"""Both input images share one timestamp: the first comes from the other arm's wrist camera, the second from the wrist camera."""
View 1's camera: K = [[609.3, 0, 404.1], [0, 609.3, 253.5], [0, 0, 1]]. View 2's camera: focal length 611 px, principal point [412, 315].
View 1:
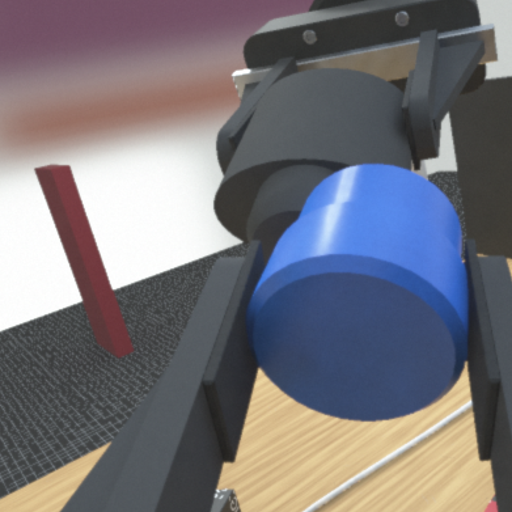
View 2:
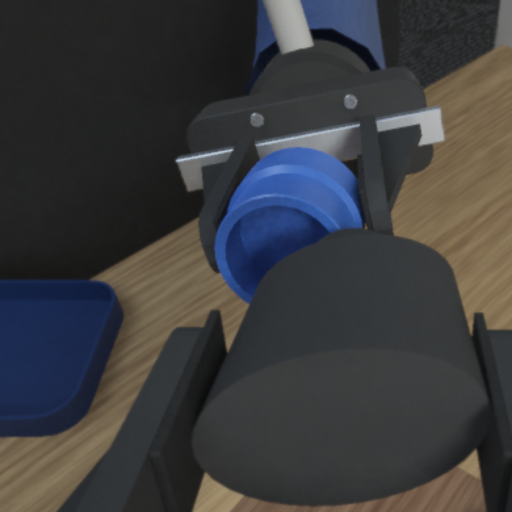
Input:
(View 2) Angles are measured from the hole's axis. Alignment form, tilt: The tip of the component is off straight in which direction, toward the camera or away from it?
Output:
The tip is off straight by 5.6° away from the camera.

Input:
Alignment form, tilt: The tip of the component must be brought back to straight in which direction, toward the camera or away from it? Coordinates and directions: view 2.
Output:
The tip must be brought back 5.6° toward the camera.

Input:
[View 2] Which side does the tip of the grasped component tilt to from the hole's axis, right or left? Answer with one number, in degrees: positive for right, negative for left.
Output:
-1.3

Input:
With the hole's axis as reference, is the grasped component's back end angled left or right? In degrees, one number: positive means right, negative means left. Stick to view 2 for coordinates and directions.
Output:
1.3
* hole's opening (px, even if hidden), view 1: [380, 236]
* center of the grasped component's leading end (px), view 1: [301, 250]
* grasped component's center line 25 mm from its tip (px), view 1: [318, 183]
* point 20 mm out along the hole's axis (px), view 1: [392, 186]
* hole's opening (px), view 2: [283, 259]
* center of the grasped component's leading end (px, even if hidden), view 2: [357, 271]
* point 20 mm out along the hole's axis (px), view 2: [264, 303]
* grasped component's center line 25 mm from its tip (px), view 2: [352, 320]
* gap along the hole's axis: 1 mm
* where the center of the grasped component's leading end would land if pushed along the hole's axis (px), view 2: [357, 269]
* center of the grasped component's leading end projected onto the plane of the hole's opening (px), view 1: [300, 253]

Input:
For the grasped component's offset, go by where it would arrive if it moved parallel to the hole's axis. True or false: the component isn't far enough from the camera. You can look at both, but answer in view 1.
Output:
False

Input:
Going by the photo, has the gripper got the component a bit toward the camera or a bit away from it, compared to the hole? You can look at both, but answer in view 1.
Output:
A bit away from the camera, 10 mm.
